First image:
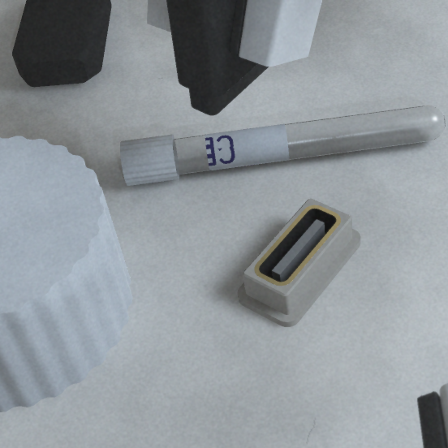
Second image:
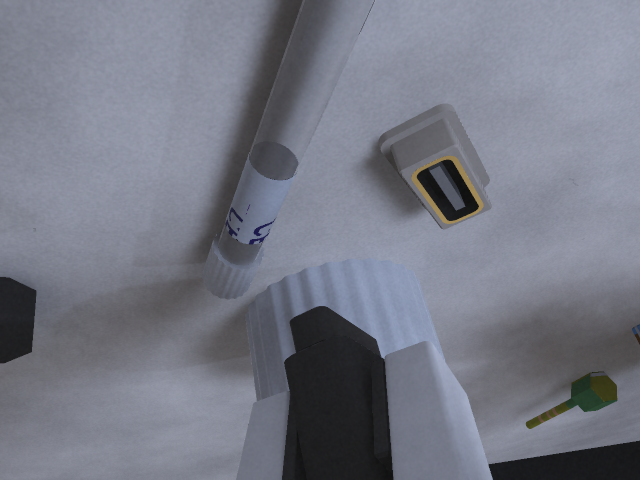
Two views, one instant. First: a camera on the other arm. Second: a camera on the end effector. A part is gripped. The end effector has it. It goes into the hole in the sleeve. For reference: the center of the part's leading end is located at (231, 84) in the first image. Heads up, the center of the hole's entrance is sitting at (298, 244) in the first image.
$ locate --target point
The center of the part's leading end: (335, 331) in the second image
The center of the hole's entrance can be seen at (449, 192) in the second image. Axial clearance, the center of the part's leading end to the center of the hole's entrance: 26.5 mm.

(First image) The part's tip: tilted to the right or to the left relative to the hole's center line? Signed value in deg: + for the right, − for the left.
-2

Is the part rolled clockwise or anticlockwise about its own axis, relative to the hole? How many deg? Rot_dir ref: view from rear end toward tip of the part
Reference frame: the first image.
0 degrees

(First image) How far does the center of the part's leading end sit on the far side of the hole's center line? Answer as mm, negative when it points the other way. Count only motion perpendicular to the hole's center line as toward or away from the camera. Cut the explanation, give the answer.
+28.5

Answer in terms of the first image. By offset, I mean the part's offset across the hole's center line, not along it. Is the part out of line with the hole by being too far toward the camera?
No
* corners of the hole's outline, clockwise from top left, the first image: (312, 206), (339, 218), (283, 284), (255, 270)
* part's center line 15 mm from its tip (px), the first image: (226, 31)
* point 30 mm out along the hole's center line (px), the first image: (290, 150)
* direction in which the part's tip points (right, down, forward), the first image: [0.04, 0.66, 0.75]
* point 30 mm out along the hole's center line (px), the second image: (499, 318)
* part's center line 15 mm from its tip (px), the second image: (356, 409)
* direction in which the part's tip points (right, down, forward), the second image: [-0.22, -0.80, 0.55]
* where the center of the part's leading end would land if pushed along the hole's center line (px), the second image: (309, 215)
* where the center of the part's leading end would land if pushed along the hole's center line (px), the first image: (243, 166)
